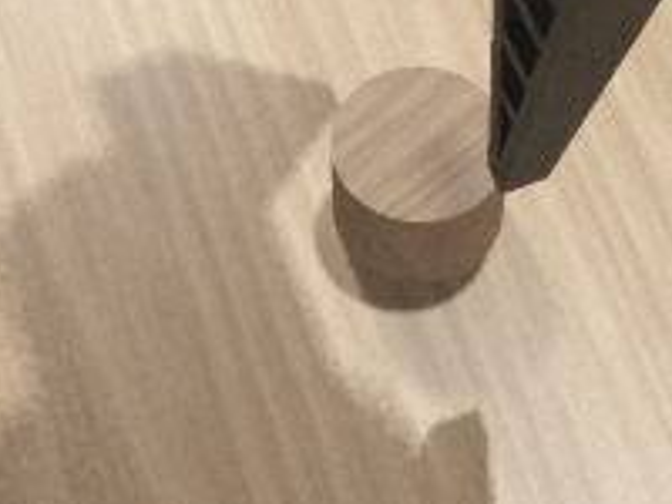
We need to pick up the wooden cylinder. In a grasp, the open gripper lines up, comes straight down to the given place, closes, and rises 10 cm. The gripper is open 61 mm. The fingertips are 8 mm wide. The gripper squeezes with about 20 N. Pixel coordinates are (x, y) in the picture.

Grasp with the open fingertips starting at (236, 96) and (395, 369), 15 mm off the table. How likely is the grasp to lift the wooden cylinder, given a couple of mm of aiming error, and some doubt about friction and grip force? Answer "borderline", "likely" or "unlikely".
unlikely
